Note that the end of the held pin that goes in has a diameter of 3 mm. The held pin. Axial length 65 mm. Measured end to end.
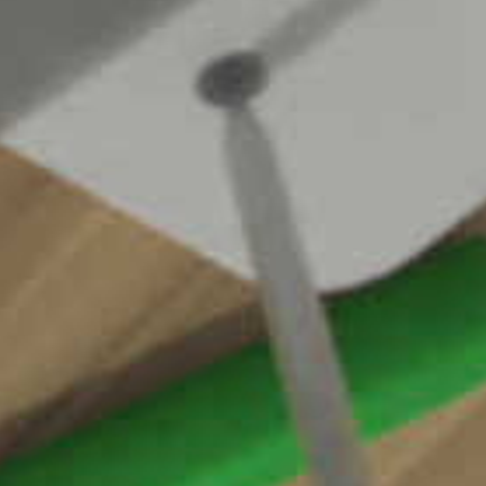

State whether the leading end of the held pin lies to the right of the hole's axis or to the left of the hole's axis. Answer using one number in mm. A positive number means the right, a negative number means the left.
-0.2
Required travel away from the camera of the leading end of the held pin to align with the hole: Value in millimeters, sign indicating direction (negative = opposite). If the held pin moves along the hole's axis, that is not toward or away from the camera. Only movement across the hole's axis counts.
-0.4
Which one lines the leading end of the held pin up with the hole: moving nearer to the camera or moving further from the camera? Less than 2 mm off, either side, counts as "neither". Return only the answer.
neither
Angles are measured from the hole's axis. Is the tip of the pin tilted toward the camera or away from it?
toward
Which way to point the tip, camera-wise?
Away from the camera.
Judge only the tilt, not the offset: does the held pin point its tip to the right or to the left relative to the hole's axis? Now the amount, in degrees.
Right, 1°
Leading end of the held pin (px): (231, 87)
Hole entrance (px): (233, 80)
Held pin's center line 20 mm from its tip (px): (310, 373)
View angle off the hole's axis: 47°
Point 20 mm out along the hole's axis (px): (317, 349)
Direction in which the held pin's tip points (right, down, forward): [-0.30, -0.64, 0.70]
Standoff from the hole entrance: 0.2 mm
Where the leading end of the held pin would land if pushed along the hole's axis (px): (231, 85)
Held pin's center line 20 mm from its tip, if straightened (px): (315, 357)
